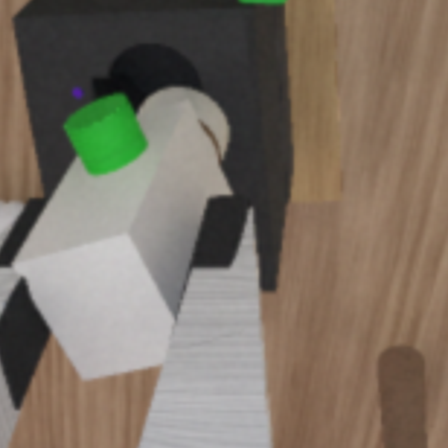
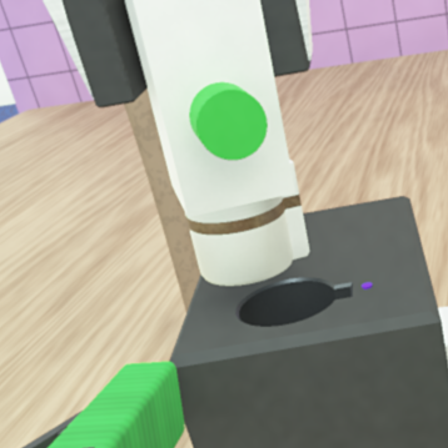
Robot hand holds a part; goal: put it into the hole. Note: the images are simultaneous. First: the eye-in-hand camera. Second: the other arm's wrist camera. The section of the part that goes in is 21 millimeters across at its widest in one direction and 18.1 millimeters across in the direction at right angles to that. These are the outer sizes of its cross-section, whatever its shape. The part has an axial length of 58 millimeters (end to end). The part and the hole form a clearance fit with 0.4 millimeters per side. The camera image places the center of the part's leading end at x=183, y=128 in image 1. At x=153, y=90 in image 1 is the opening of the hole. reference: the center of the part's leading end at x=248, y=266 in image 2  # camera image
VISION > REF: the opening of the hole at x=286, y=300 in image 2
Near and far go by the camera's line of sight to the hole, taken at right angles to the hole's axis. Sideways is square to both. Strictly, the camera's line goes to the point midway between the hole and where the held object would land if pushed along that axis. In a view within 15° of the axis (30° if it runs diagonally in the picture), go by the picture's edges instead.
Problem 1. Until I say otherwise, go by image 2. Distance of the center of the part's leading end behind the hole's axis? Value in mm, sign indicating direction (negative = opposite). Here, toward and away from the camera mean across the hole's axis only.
6.6

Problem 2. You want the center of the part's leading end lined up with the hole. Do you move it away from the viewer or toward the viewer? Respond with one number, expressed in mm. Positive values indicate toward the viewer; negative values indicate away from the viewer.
6.6

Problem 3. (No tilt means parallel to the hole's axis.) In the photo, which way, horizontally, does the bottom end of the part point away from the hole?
Left

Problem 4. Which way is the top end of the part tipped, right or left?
It's tipped right.

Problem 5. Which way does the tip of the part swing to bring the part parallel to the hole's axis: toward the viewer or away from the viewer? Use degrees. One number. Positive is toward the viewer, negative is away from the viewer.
0

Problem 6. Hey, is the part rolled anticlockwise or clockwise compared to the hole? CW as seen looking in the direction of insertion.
anticlockwise
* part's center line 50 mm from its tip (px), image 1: x=117, y=279
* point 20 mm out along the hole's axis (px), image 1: x=131, y=135
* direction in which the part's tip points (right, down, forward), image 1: [0.03, -0.42, 0.91]
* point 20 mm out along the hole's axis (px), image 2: x=262, y=203
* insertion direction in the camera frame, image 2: [0.16, 0.87, 0.46]
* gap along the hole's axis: 6.1 mm
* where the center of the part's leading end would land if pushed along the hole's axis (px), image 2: x=255, y=294
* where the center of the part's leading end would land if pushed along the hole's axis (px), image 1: x=188, y=114
